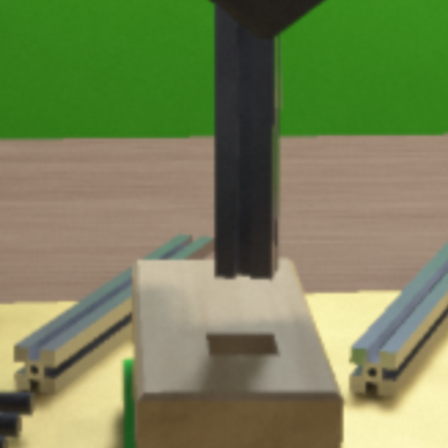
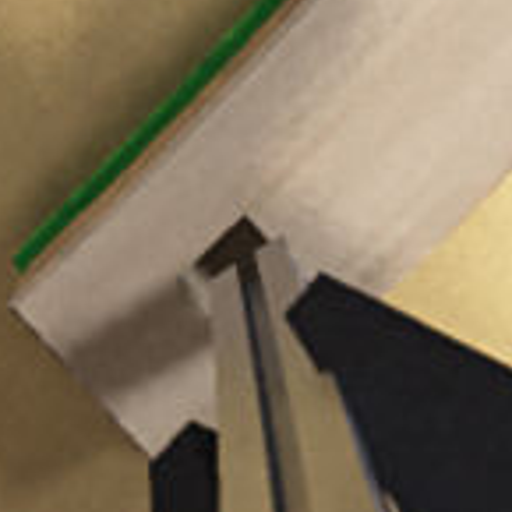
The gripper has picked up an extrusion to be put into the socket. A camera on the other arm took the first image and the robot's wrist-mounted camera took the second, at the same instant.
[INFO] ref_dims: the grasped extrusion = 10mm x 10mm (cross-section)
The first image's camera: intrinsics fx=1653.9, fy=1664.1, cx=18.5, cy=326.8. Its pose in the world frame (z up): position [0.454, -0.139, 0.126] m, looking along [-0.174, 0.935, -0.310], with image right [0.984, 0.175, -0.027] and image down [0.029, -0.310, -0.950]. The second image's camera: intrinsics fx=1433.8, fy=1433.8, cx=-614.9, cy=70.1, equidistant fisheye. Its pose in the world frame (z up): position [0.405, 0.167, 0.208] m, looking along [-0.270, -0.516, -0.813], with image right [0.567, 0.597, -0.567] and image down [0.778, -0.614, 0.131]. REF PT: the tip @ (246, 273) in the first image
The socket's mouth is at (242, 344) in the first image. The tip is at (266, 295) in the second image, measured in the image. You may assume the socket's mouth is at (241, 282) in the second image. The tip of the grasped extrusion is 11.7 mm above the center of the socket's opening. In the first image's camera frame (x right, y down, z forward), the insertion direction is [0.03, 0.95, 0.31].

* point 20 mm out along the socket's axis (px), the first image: (243, 232)
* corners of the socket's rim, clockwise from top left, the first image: (205, 333), (273, 332), (279, 355), (209, 355)
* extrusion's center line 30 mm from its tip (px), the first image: (248, 98)
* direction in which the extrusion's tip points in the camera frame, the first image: [0.02, 0.97, 0.23]
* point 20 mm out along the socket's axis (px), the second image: (237, 331)
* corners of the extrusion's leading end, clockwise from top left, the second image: (208, 281), (281, 233), (323, 308), (250, 354)
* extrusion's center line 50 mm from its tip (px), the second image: (297, 431)
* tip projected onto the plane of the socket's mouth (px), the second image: (266, 267)
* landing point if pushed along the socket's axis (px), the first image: (245, 337)
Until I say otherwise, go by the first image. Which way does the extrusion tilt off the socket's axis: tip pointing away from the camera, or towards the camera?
towards
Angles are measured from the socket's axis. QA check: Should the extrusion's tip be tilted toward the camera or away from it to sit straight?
The tip should be tilted 5° away from the camera.
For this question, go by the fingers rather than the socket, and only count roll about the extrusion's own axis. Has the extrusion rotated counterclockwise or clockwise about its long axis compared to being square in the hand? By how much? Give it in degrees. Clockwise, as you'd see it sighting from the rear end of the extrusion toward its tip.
clockwise, 19°
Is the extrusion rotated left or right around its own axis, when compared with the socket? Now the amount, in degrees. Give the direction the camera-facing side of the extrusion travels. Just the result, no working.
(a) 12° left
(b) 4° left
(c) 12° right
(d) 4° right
a
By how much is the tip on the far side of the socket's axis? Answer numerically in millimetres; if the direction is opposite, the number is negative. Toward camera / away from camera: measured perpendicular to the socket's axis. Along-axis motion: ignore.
+4
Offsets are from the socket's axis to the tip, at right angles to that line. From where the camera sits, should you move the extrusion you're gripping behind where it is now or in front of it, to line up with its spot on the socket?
In front
